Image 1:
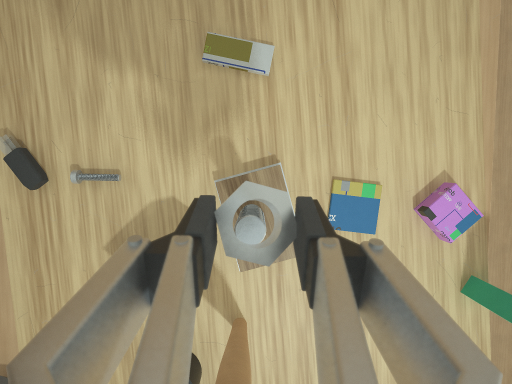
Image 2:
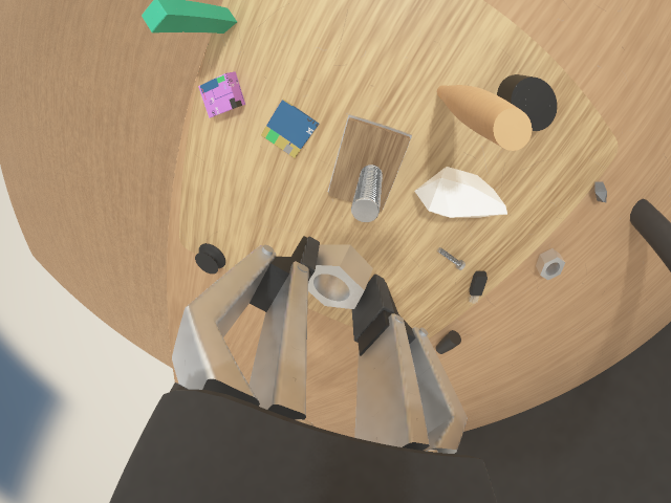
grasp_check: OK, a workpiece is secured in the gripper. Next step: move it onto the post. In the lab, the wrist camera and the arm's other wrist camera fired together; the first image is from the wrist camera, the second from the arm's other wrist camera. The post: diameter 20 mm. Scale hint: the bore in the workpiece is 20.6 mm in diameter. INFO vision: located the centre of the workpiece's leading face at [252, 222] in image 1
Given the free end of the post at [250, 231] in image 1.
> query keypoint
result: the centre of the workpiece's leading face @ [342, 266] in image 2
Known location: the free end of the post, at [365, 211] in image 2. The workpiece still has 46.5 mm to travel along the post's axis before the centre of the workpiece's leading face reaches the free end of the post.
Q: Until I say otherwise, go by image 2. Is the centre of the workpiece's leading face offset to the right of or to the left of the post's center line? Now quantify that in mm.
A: Left, 6.6 mm
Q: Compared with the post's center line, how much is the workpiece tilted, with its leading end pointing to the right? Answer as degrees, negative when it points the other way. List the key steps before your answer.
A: Leading end at [342, 266]
10 mm back along its center line: [336, 278]
If it were straight, that would be at [339, 279]
The difference has a component of 3.1 px to the left
At about 1.84 px/mm, that's 3.1 / 1.84 = 1.7 mm
Its back end leans asin(1.7 / 10) = 10° that way, so its leading end points to the right
Answer: 10
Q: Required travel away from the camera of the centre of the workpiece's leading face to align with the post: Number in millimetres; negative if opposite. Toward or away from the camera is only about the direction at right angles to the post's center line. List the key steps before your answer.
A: Leading end at [342, 266], post at [365, 211]
Gap along the axis ≈ 46.5 mm
Pushed straight on, it lands at [352, 222]
Its miss has a component of 13.7 px further from the camera
Scale that way ≈ 1.22 px/mm
Offset = 13.7 / 1.22 = 11.2 mm
Answer: -11.2
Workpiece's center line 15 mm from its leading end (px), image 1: [256, 223]
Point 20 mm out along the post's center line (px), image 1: [249, 237]
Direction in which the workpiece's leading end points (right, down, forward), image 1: [-0.13, 0.06, 0.99]
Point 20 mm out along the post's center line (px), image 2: [362, 227]
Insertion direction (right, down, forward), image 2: [0.18, -0.62, 0.76]
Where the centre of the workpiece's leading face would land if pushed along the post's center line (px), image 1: [253, 210]
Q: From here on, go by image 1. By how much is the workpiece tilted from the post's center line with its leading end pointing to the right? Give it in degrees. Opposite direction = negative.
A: -8
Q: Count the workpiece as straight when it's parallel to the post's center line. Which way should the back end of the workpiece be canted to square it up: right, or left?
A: It should be canted left.
